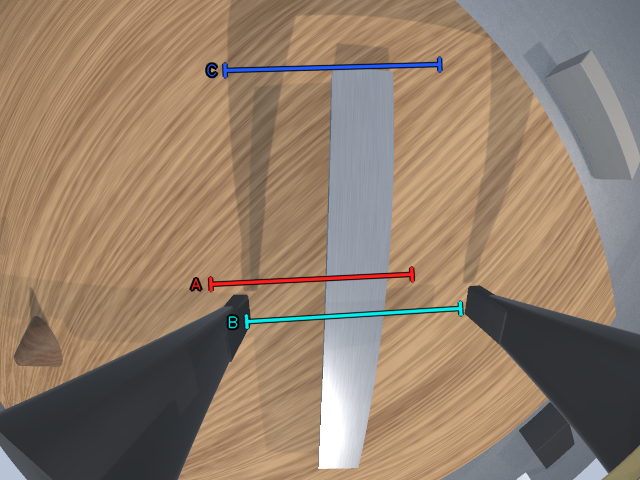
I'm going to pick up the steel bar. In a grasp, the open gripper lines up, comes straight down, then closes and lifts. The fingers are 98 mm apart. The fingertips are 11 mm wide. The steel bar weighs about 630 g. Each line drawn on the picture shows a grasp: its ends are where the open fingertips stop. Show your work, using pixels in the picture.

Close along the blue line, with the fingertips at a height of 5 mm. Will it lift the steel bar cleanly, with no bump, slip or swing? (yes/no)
Open fingertips: (225, 70) and (439, 64)
Way in: clear.
Between the pads: nothing. They close 4 mm to the side of it.
Answer: no
